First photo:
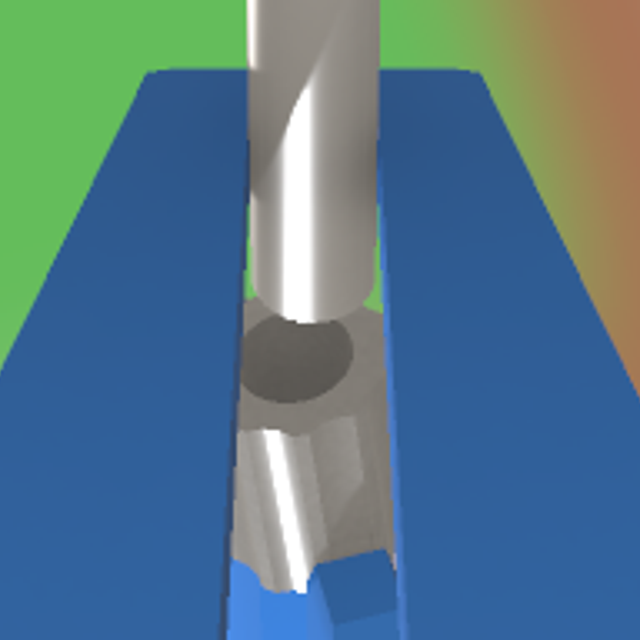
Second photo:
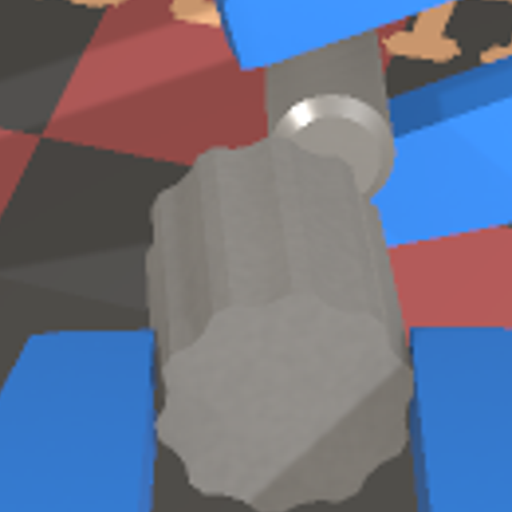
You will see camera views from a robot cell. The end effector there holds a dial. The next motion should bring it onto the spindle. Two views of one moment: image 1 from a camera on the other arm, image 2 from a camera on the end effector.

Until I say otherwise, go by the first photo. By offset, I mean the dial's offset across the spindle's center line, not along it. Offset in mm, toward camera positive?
-4 mm

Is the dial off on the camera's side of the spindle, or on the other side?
the other side

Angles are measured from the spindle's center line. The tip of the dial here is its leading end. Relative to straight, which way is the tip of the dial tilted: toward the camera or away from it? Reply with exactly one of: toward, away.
away

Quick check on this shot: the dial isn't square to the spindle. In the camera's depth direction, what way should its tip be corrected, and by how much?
Toward the camera, 1.7°
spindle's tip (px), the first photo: [313, 285]
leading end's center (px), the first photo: [293, 355]
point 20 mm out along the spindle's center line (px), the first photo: [313, 493]
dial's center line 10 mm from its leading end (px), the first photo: [310, 456]
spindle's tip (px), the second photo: [332, 160]
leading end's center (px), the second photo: [263, 240]
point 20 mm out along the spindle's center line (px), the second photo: [347, 313]
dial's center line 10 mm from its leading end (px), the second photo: [277, 339]
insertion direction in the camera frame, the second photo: [-0.01, -0.25, 0.97]
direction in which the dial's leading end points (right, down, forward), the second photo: [-0.07, -0.35, 0.93]
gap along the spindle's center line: 11 mm
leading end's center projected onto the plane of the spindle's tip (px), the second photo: [260, 158]
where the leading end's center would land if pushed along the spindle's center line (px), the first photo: [293, 236]

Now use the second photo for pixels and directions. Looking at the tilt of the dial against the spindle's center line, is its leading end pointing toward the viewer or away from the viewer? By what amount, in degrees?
6.4° toward

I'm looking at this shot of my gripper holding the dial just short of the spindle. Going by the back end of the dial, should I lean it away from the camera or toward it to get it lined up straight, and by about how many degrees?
Toward the camera, 6.4°
